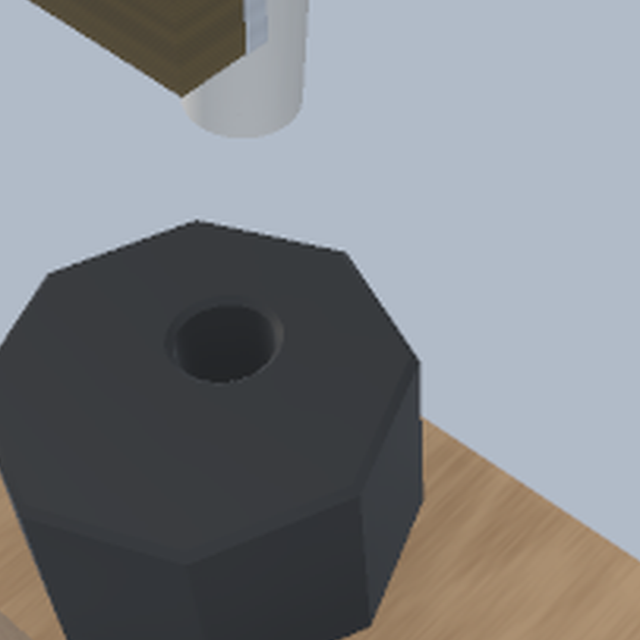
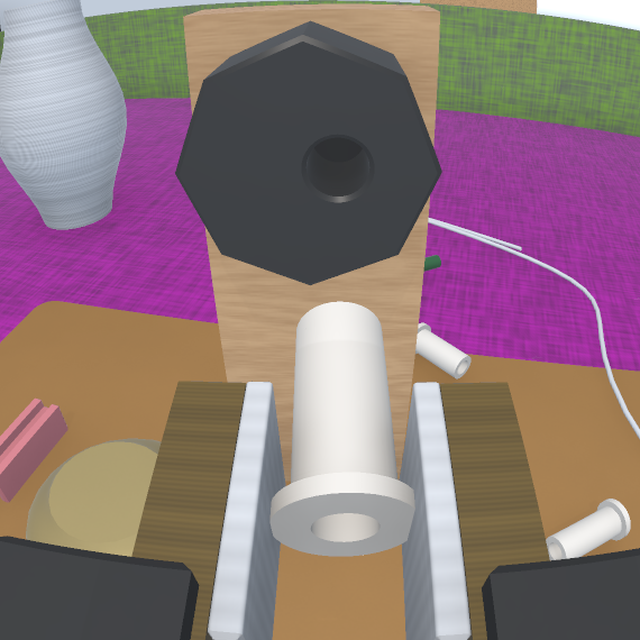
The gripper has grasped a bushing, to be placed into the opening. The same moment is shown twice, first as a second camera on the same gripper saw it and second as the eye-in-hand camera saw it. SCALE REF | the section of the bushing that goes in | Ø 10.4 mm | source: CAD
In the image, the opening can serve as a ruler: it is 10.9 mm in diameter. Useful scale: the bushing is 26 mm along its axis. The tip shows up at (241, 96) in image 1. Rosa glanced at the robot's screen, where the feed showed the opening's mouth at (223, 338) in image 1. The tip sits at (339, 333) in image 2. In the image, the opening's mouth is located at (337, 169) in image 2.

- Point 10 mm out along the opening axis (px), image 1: (212, 271)
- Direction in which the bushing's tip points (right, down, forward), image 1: [-0.07, 0.57, 0.82]
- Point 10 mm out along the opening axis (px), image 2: (337, 191)
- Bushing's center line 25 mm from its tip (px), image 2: (345, 522)
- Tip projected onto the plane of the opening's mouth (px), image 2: (340, 209)
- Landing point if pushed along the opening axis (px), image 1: (277, 370)
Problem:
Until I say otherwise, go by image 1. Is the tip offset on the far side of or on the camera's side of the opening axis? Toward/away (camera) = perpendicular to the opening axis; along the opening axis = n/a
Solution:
Camera's side
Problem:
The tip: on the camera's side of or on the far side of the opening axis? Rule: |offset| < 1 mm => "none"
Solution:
Camera's side
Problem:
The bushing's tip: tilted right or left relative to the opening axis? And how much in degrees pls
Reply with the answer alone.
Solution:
Left, 6°
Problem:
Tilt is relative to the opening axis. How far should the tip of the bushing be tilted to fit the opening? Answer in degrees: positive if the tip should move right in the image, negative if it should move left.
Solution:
+6°
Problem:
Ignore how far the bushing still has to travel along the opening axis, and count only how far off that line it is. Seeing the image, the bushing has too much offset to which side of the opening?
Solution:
The right
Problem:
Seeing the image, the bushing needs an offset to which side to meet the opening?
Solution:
The left
